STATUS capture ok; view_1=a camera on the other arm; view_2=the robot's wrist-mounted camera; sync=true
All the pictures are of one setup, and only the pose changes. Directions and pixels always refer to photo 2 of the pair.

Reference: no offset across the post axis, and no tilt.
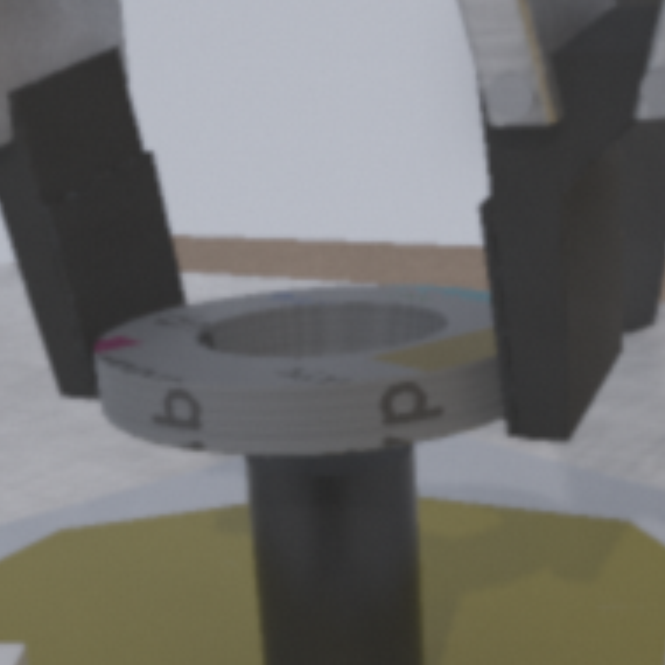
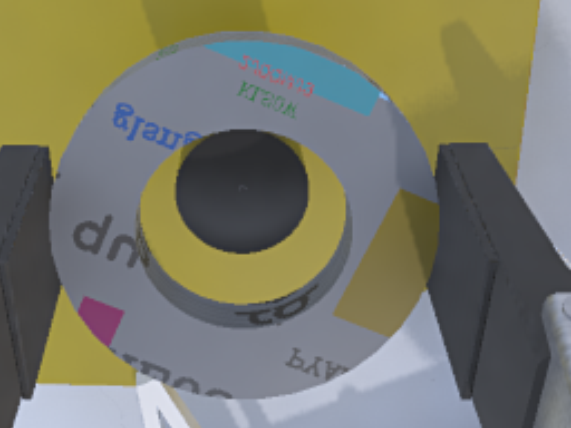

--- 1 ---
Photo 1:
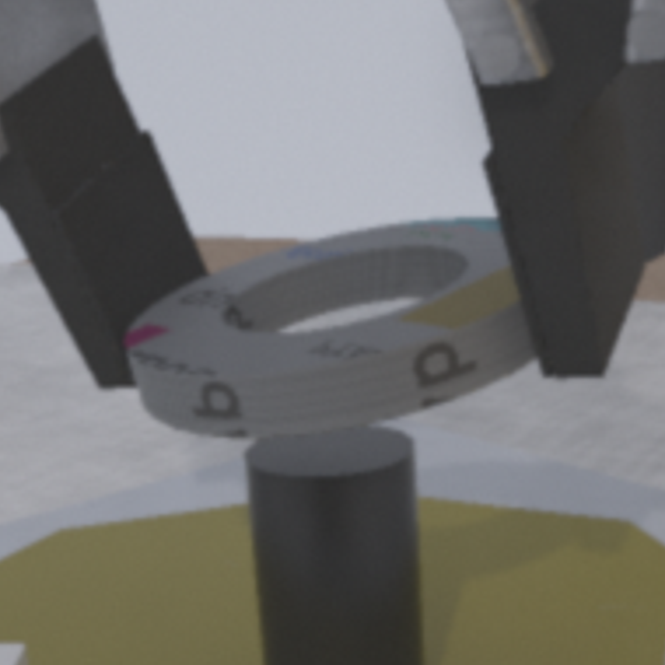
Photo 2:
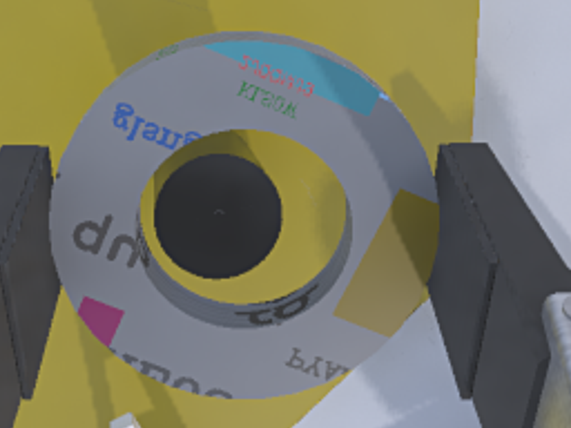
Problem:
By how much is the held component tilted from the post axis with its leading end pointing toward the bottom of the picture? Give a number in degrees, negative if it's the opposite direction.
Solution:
-9
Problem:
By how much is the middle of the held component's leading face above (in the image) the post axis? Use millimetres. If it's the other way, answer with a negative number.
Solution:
+4.0
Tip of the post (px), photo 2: (218, 217)
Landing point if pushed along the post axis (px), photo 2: (234, 194)
